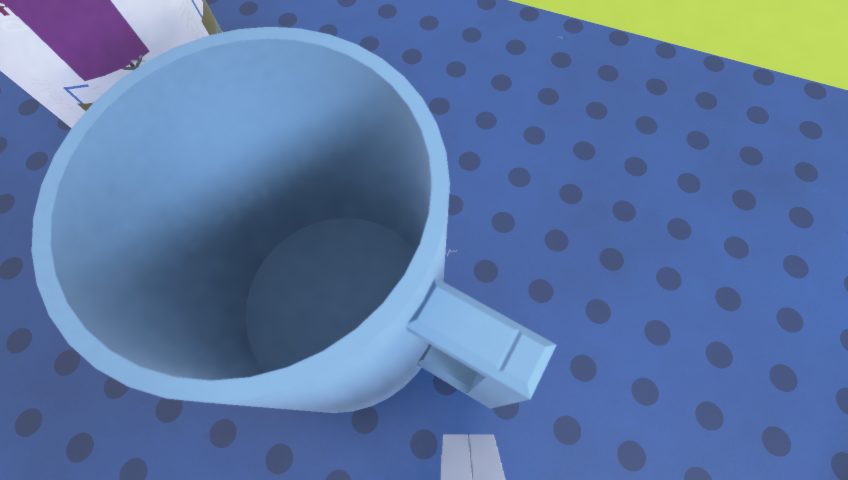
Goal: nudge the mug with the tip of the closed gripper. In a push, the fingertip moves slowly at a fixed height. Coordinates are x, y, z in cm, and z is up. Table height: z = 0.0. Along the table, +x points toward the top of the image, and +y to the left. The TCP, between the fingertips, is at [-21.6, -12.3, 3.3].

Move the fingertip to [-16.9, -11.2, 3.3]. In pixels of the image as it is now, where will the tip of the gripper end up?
[431, 293]

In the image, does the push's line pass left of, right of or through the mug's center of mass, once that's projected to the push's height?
Right of it

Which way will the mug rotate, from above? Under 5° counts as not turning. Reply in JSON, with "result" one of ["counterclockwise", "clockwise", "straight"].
{"result": "counterclockwise"}

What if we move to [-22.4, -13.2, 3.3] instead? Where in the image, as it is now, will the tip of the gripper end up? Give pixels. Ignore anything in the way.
[500, 473]

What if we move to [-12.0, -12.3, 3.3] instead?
[459, 164]

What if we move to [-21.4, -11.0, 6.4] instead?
[420, 441]
